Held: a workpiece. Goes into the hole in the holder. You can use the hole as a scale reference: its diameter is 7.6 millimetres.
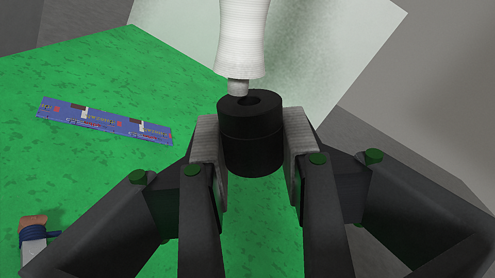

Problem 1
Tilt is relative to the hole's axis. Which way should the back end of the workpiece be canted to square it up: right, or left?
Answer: It should be canted left.
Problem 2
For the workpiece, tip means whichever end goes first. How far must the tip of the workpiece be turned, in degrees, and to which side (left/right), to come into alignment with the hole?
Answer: 10.2 degrees, right
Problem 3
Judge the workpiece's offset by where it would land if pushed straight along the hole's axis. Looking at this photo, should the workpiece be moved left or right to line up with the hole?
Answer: It should be moved right.
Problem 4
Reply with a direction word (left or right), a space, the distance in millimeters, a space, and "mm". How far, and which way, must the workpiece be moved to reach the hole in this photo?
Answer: right 3.4 mm
